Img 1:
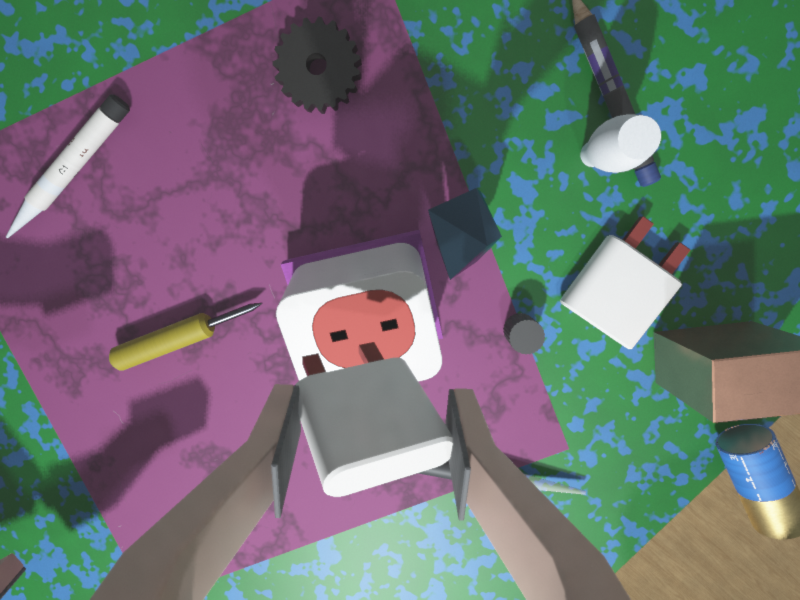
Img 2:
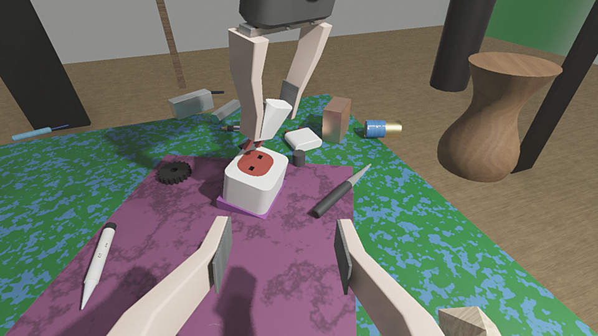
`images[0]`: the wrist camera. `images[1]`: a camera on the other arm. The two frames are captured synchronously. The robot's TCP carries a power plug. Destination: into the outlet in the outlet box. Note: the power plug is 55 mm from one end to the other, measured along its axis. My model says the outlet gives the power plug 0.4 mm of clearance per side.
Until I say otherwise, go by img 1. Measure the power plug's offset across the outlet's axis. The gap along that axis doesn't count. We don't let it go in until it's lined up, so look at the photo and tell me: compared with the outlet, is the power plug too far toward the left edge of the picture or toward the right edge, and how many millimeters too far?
Toward the left edge, 9 mm
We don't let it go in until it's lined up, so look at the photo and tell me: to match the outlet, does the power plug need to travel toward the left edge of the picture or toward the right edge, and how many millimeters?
Toward the right edge, 9 mm
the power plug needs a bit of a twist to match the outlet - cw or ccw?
ccw
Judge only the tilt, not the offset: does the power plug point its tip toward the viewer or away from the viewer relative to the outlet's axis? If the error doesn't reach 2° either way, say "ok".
Toward
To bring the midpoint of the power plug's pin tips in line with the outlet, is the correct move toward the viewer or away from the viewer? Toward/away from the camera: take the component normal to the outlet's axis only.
Away
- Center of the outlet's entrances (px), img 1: (364, 330)
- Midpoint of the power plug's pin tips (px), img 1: (338, 351)
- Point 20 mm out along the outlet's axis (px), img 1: (362, 354)
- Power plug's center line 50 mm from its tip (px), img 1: (387, 454)
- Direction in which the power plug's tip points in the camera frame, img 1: [-0.39, -0.55, 0.74]
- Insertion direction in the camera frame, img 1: [-0.03, -0.40, 0.92]
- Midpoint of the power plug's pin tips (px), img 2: (251, 148)
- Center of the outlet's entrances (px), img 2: (255, 162)
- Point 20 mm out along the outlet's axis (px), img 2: (258, 148)
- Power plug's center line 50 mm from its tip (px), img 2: (277, 107)
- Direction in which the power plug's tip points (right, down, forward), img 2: [-0.56, 0.74, 0.37]
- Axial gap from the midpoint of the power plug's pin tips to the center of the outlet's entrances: 23 mm
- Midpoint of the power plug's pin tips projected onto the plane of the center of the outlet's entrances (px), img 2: (248, 165)
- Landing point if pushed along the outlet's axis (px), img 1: (343, 324)
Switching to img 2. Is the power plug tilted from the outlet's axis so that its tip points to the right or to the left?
Left
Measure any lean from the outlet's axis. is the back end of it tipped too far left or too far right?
right
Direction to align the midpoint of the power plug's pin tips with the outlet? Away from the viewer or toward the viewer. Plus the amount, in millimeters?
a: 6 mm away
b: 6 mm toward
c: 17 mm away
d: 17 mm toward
a
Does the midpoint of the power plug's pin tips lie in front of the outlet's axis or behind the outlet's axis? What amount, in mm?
In front, 6 mm
